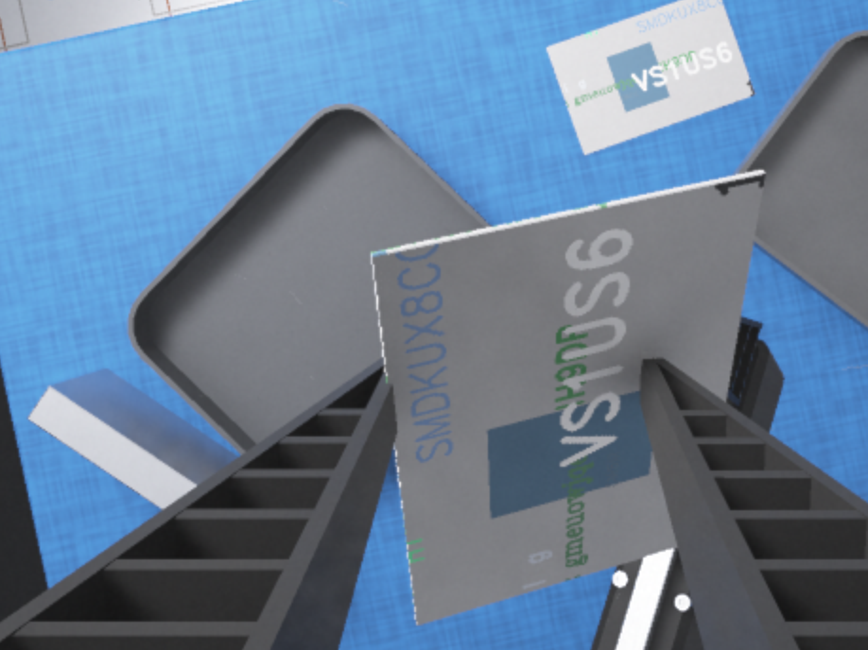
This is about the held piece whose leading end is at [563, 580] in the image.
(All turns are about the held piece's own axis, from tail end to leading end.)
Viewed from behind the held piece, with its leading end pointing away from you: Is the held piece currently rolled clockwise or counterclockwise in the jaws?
Counterclockwise
